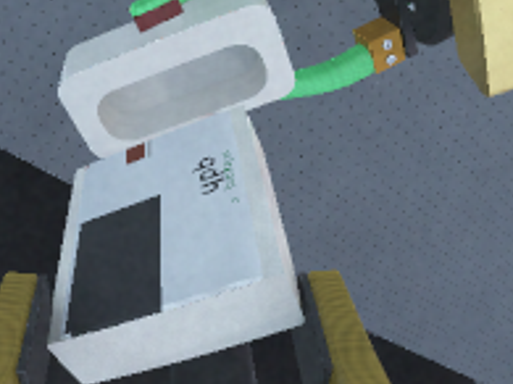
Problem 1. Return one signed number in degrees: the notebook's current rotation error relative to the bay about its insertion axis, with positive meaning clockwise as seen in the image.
-1.6
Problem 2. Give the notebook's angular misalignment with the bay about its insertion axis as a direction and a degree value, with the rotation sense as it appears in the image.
anticlockwise 1.6 deg
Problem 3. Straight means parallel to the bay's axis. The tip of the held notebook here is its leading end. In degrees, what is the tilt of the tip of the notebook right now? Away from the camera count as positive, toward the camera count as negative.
+2.6°
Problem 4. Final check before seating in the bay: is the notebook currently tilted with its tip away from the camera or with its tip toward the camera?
It is tilted with its tip 2.6° away from the camera.
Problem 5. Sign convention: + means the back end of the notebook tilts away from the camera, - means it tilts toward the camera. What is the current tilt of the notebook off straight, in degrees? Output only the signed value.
-2.6
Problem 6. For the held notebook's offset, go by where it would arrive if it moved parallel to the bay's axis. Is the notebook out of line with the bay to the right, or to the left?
left
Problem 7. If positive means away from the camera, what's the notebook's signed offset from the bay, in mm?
+11.0 mm
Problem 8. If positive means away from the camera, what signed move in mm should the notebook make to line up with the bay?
-11.0 mm
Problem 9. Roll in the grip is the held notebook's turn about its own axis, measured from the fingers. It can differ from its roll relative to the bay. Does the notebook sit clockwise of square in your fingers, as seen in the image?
No
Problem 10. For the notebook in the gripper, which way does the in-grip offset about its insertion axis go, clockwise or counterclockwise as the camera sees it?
counterclockwise
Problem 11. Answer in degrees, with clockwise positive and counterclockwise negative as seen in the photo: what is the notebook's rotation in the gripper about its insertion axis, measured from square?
-24.3°
